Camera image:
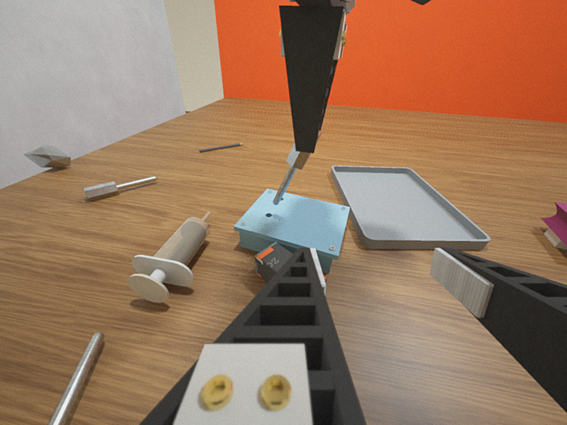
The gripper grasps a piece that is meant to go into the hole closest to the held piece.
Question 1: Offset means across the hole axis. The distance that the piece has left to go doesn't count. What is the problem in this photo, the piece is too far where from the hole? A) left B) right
B
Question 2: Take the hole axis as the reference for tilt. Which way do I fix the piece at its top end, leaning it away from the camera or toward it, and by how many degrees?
Away from the camera, 7°
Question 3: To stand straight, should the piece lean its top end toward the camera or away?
away
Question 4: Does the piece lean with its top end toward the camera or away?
toward
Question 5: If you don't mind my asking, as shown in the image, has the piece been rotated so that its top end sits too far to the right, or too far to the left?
Its top end sits 20° too far to the right.
